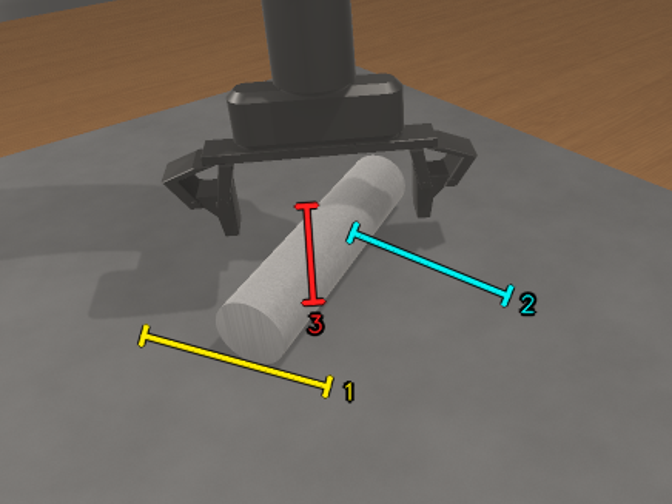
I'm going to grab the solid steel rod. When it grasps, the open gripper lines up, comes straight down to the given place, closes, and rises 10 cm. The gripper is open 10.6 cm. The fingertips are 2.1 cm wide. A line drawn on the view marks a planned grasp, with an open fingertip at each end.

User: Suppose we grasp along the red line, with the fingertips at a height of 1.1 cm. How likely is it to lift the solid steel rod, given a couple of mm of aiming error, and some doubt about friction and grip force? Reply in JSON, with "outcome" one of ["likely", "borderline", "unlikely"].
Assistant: {"outcome": "unlikely"}
